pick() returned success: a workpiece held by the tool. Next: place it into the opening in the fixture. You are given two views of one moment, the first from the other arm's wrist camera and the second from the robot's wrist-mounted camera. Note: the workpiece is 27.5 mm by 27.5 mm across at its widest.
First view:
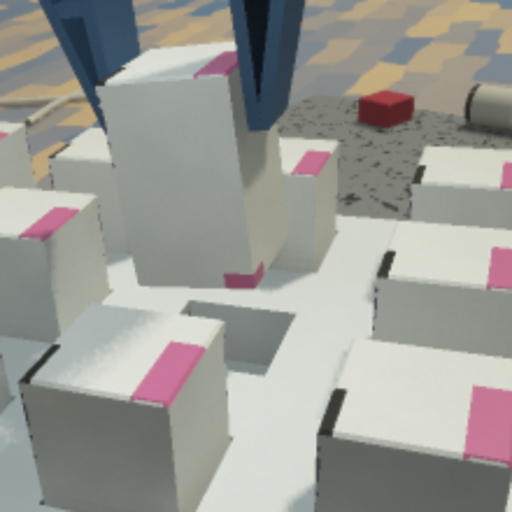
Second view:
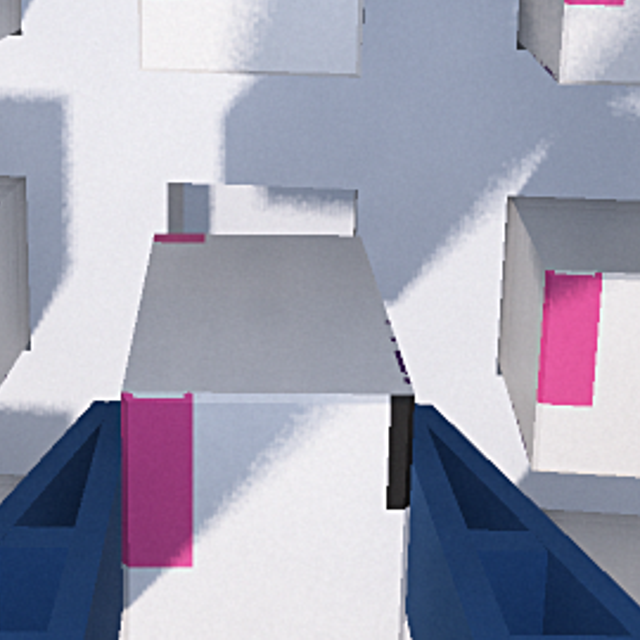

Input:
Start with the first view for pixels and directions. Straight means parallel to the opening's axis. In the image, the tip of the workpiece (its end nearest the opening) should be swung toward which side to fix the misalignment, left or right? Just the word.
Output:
left

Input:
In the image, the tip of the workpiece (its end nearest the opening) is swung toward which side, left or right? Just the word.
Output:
right

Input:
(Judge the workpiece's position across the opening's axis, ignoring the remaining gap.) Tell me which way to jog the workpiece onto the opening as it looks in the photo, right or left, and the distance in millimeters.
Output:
Right, 1.0 millimeters
